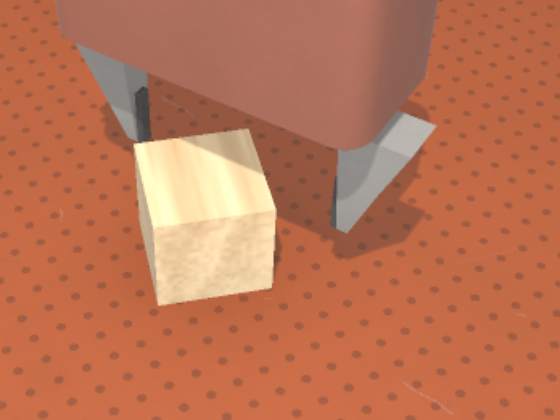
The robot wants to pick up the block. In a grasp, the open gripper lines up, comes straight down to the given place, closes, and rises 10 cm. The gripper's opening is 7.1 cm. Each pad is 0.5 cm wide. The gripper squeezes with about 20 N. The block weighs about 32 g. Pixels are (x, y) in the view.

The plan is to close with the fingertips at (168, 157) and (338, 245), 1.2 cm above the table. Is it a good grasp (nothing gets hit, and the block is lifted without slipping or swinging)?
No
